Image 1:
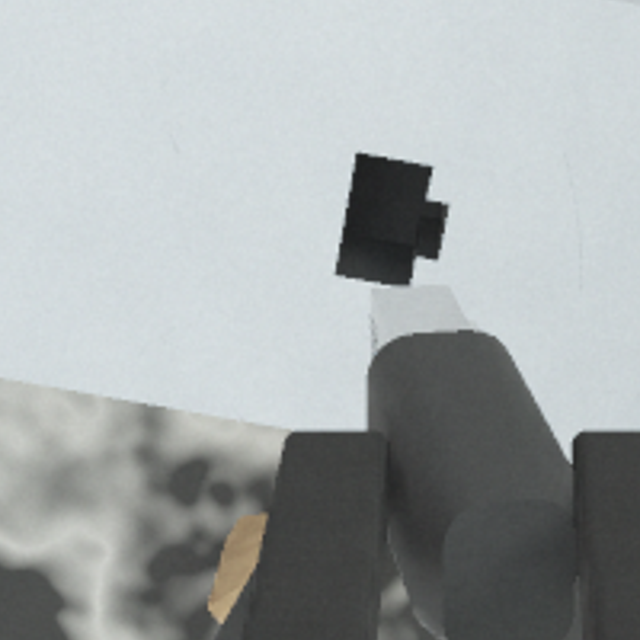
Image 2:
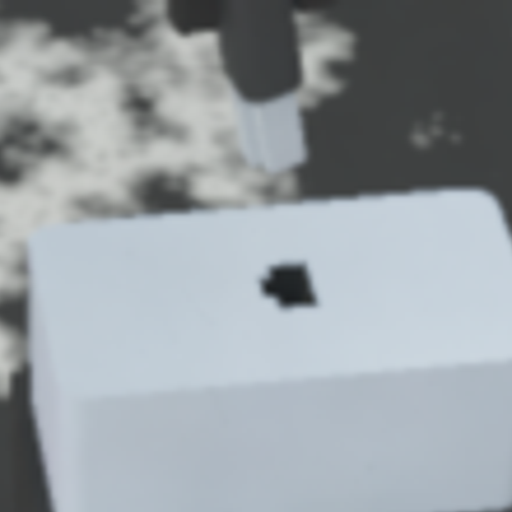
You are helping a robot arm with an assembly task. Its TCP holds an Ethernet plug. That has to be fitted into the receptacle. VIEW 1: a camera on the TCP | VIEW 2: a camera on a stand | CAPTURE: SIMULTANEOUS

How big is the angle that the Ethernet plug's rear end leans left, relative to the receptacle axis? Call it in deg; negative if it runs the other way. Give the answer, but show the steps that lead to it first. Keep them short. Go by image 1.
Tip at [409, 349]
30 mm back along its center line: [475, 501]
If it were straight, that would be at [396, 485]
The difference has a component of 79.8 px right
At about 13.9 px/mm, that's 79.8 / 13.9 = 5.7 mm
Its rear end leans asin(5.7 / 30) = 11° that way, so its tip points left
So: -11
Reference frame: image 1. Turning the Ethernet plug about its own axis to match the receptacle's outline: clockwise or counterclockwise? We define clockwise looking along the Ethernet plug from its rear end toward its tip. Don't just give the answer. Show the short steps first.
Across its tip, its midline runs from [357, 353] to [460, 346]
Matched to the receptacle, that would run from [358, 344] to [459, 355]
So it's rolled about 11° counterclockwise
So: clockwise
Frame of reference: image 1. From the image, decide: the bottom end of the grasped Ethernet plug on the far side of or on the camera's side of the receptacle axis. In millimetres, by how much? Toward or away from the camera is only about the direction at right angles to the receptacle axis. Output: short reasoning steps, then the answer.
Image 1: tip at [409, 349], receptacle at [383, 221]
Image 2: tip at [276, 149], receptacle at [292, 285]
Let g be the gap along the axis, d the offset away from image 1's camera, and s the offset to the right in image 1
s ≈ 3.6 mm
In image 1 it looks 10.4 mm out along the axis: 0.27 g + 0.96 d - 0.03 s = 10.4
In image 2 it looks 22.3 mm out along the axis: 0.78 g + 0.6 d - 0.18 s = 22.3
Solving: g = 26.8 mm, d = 3.4 mm
So: far side, 3.4 mm
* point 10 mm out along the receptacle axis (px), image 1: [378, 251]
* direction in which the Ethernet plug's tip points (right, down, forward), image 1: [-0.19, -0.38, 0.91]
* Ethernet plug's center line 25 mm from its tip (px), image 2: [255, 24]
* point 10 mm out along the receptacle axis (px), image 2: [295, 239]
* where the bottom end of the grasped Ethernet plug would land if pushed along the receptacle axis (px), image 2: [268, 276]
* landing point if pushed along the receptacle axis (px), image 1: [417, 258]
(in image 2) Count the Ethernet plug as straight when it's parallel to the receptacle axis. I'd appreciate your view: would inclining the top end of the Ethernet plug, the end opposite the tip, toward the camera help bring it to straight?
No
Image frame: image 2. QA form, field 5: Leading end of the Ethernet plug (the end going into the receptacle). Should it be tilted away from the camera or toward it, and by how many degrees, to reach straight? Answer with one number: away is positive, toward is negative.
-2°
